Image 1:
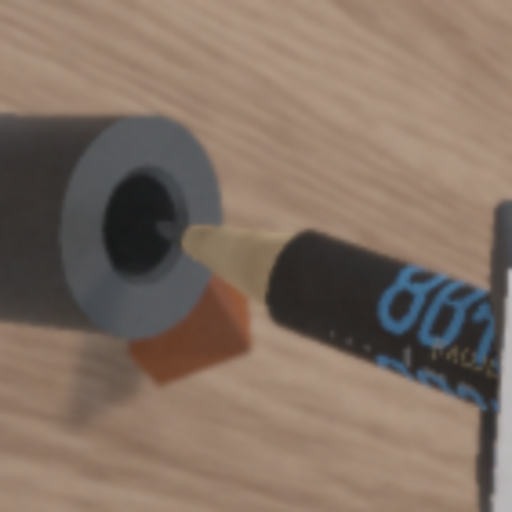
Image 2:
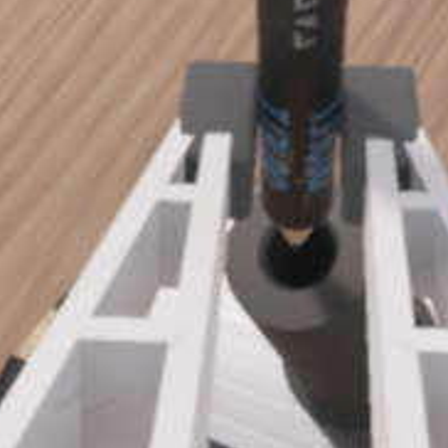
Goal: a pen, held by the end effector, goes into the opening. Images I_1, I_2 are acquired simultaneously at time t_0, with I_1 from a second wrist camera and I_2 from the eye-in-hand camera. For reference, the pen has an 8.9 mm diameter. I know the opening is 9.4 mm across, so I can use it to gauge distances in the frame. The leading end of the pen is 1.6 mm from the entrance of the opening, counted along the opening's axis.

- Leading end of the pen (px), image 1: [158, 226]
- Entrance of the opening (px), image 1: [146, 225]
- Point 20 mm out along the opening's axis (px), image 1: [311, 235]
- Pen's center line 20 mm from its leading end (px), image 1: [330, 290]
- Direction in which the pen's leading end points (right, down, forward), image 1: [-0.82, -0.19, 0.53]
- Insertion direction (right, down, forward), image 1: [-0.81, 0.05, 0.58]
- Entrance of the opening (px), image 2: [298, 250]
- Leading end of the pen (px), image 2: [295, 246]
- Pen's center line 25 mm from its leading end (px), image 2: [297, 166]
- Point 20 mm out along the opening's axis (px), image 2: [260, 190]
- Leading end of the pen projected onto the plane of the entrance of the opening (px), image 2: [298, 250]
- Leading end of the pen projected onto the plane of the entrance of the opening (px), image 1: [146, 225]

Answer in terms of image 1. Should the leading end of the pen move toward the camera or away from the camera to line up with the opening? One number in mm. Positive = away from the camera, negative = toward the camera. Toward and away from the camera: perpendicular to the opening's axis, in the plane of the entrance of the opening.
0.0

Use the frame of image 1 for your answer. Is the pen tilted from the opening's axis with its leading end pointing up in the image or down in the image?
Up

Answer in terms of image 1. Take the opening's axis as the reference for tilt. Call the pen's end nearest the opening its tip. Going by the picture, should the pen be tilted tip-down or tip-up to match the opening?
tip-down

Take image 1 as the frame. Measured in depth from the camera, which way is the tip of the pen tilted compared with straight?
Toward the camera

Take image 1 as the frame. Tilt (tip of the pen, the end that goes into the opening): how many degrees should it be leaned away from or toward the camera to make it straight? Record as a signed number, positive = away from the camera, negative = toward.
5°
